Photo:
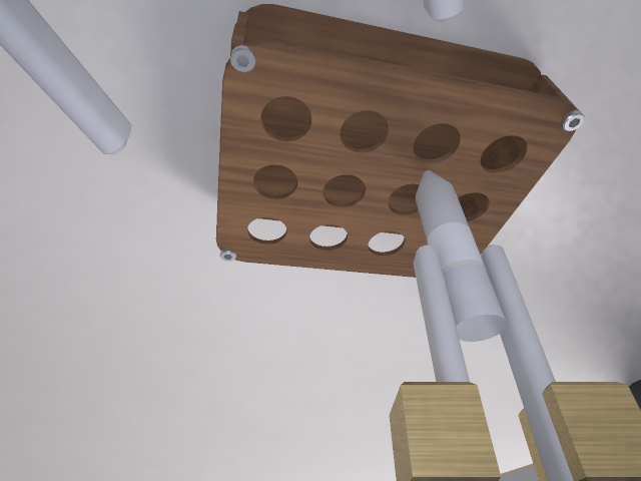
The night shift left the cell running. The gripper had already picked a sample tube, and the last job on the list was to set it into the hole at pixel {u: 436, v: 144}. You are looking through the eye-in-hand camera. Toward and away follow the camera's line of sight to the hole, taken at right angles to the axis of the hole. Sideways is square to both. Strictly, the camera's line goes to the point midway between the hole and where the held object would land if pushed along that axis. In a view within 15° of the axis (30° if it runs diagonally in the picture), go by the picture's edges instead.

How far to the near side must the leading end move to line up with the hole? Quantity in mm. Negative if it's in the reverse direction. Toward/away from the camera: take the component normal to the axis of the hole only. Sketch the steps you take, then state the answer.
Leading end at [427, 173], hole at [436, 144]
Gap along the axis ≈ 1.9 mm
Pushed straight in, it lands at [426, 170]
Its miss has a component of 20.2 px to the far side
Scale that way ≈ 2.16 px/mm
Offset = 20.2 / 2.16 = 9.4 mm
Answer: 9.4

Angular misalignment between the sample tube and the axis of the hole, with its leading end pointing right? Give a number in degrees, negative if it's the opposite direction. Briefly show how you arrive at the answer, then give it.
Leading end at [427, 173]
50 mm back along its center line: [464, 285]
If it were straight, that would be at [469, 287]
The difference has a component of 3.7 px left
At about 3.76 px/mm, that's 3.7 / 3.76 = 1.0 mm
Its tail end leans asin(1.0 / 50) = 1° that way, so its leading end points right
Answer: 1

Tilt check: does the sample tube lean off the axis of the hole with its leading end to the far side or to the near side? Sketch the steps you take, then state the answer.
If it were straight, the sample tube would be seen about 42° from end-on
It's seen about 40° from end-on
Its tail end leans 42 - 40 = 2° to the near side, so its leading end points to the far side
Answer: far side

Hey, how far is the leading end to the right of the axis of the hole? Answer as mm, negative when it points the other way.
-6.5
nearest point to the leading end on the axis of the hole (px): [437, 147]
